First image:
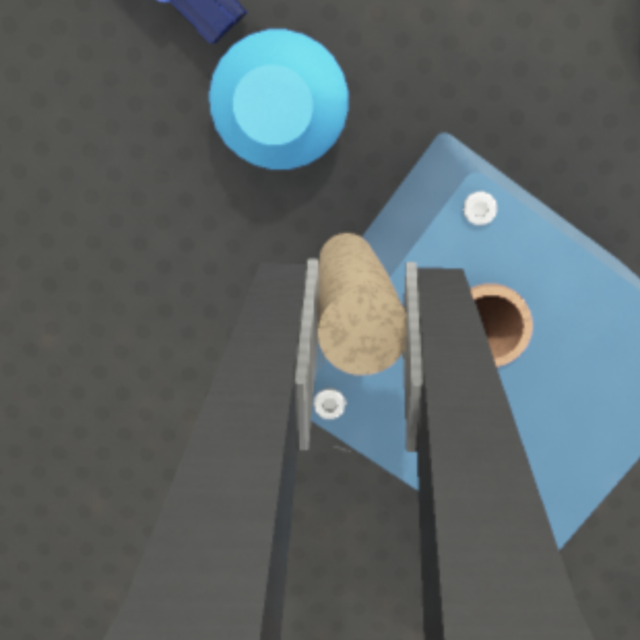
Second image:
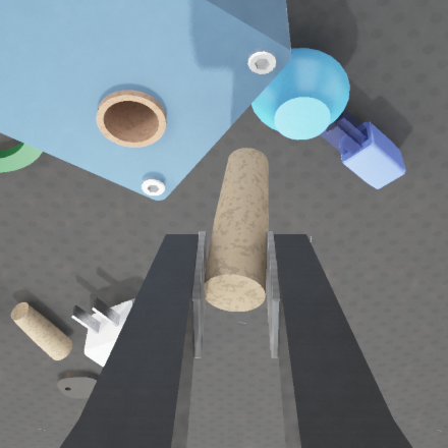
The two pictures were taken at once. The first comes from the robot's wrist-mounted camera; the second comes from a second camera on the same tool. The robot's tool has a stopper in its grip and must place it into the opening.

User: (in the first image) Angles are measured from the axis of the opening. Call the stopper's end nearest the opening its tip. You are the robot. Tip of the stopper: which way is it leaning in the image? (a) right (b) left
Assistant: b
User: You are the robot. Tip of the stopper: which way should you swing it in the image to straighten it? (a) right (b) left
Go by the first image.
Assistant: a
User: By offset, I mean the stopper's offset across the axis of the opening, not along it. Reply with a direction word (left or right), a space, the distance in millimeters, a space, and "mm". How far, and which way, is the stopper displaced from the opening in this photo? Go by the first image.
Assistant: left 24.3 mm
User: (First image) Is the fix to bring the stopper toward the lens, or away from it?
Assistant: Away from the lens, 19.0 mm.
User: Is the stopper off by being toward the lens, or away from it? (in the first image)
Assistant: Toward the lens, 19.0 mm.
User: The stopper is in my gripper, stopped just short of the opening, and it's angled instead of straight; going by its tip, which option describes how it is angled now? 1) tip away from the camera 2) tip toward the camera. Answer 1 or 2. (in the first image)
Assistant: 2
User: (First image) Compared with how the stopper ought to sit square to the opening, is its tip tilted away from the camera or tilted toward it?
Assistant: Toward it
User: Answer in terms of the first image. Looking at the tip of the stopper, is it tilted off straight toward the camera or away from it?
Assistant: Toward
